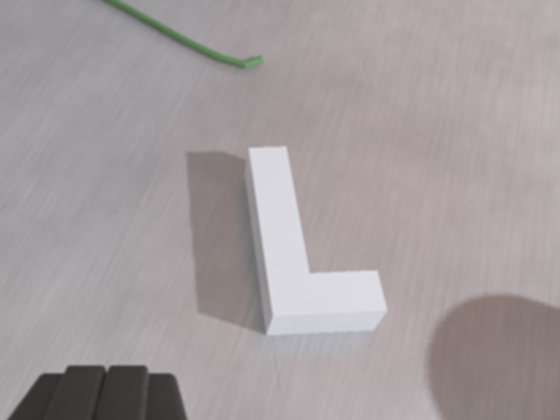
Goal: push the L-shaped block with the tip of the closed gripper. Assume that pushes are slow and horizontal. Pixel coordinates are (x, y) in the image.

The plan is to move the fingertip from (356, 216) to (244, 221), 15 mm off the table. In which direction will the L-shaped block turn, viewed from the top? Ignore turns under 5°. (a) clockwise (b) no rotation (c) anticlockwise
c
